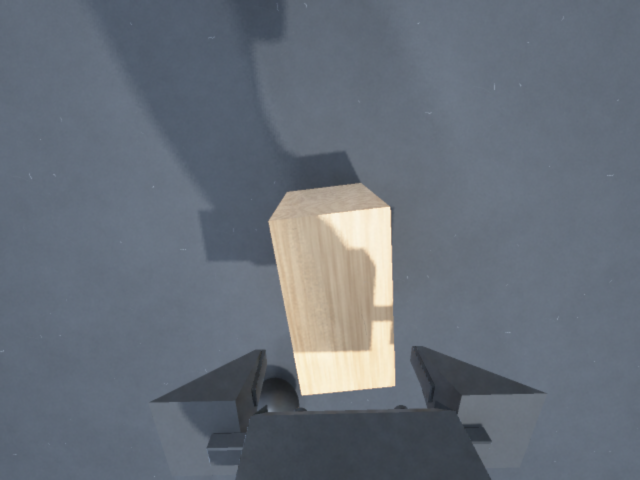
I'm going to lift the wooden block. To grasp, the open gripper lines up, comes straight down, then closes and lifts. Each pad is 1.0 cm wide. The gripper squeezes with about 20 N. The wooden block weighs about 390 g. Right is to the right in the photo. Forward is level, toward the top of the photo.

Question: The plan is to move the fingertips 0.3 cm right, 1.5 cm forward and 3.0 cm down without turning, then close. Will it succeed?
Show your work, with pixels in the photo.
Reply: Open fingertips: [278, 301] and [402, 298]
Their height above the table: 7.6 cm
Way in: clear.
The fingers overlap it by 1.3 cm from their tips.
Width at the pads: 6.1 cm
Once gripped, the pads press on it about 5° from head-on.
Weight: about 390 g
Center of mass: [334, 277], 0.2 cm horizontally from the middle of where it's gripped
The pads can hold that.
Answer: Yes

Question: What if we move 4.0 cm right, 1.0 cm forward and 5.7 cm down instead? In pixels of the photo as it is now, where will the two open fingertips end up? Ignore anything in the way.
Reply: [334, 286] and [439, 284]

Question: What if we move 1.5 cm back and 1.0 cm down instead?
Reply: [271, 364] and [402, 361]

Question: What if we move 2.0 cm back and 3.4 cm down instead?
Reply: [277, 342] and [390, 340]

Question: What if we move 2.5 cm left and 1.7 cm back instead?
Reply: [223, 381] and [362, 378]

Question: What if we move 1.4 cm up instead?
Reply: [261, 377] and [420, 374]

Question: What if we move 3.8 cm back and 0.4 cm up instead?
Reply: [270, 413] and [405, 410]

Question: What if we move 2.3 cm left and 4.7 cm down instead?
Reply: [244, 306] and [354, 304]

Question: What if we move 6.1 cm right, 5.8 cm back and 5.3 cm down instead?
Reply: [360, 363] and [455, 361]
